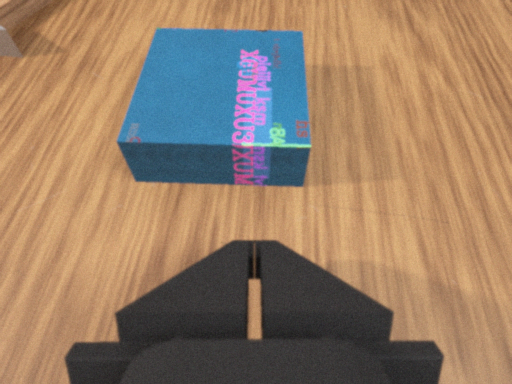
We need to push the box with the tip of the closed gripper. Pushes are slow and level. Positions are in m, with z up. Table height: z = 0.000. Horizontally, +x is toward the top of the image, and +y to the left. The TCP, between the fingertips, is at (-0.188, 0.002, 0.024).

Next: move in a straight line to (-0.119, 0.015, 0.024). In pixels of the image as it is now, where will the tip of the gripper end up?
(230, 134)

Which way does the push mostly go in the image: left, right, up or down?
up

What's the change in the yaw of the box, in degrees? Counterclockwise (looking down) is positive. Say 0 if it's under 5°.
0

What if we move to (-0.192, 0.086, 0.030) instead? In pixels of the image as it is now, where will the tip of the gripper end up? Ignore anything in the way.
(52, 252)

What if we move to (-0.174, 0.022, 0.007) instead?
(213, 239)

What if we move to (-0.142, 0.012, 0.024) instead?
(235, 168)

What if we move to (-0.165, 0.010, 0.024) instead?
(236, 205)

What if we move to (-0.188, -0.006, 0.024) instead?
(271, 250)

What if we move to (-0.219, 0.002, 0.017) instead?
(254, 329)
